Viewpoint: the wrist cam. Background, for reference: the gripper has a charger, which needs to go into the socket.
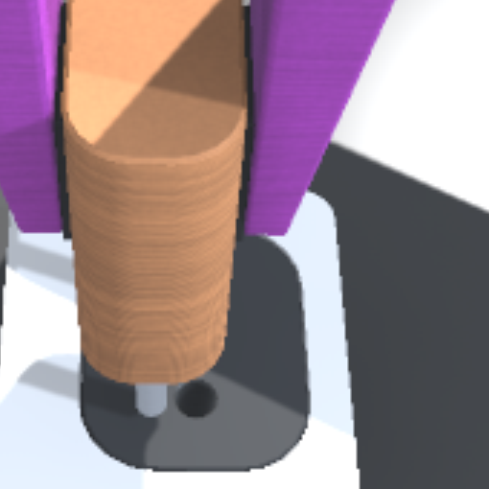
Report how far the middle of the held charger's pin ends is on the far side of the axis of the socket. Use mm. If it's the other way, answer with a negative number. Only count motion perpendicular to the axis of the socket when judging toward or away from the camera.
-2.6

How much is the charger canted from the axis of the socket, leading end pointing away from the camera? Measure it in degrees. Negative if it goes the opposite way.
0

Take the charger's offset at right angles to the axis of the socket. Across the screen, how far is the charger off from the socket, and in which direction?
6.1 mm to the left

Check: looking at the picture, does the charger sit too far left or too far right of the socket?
Too far left
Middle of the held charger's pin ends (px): (152,346)
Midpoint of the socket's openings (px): (194,341)
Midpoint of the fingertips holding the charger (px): (153,182)
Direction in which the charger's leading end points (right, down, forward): [-0.02, 0.57, 0.82]
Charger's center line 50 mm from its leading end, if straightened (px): (171,135)
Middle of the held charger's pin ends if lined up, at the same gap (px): (194,336)
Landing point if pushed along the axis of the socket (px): (151,351)
